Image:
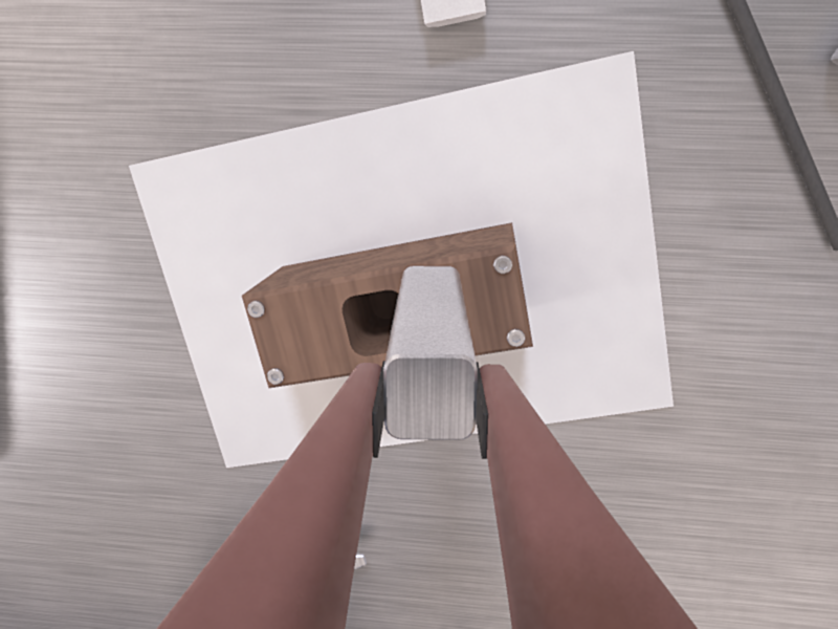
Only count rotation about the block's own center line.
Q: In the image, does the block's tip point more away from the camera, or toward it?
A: away
